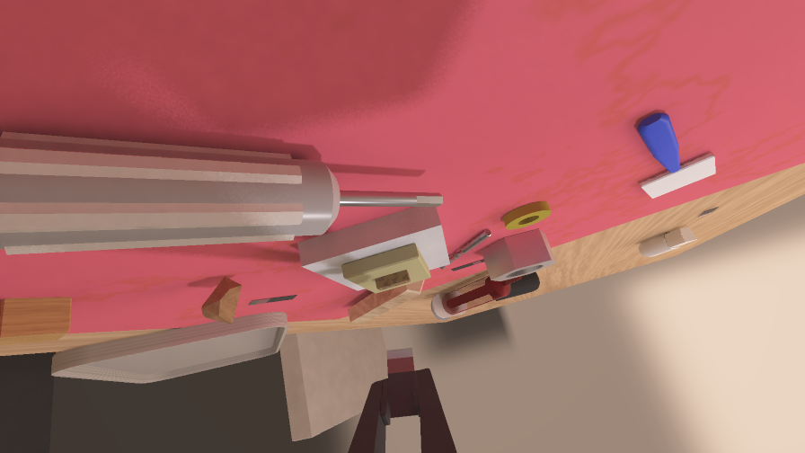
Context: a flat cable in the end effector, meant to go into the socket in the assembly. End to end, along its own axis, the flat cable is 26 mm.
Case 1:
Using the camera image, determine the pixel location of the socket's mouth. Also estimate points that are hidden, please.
(394, 285)
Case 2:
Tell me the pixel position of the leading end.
(399, 349)
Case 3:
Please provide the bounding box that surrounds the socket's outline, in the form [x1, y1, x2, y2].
[381, 282, 406, 289]
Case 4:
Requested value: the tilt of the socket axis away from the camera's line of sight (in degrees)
80
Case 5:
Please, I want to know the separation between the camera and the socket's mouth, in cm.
16.1 cm
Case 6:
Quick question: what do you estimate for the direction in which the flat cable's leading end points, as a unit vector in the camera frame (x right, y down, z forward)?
[-0.08, -0.66, 0.75]
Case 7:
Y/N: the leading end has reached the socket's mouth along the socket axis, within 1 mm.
no
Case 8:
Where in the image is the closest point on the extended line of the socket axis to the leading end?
(409, 346)
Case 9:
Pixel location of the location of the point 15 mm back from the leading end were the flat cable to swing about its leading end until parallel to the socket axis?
(408, 387)
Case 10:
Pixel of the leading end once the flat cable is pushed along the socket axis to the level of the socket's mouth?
(384, 287)
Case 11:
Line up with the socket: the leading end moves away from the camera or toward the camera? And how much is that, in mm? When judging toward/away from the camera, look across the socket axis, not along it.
Hard to tell from this view: probably between 3 mm toward and 8 mm away. I'd look again from closer, or from another side.
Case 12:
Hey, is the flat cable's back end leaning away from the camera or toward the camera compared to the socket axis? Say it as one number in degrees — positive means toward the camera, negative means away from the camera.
30
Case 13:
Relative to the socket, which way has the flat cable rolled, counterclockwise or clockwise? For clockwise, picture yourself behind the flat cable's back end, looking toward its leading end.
clockwise
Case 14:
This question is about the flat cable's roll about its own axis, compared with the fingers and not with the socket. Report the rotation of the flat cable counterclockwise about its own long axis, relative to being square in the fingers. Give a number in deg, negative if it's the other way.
-12
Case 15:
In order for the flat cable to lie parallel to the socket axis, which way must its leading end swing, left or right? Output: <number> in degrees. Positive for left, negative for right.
8
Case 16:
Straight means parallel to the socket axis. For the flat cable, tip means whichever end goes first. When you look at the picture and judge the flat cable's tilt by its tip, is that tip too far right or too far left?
The tip is too far right.
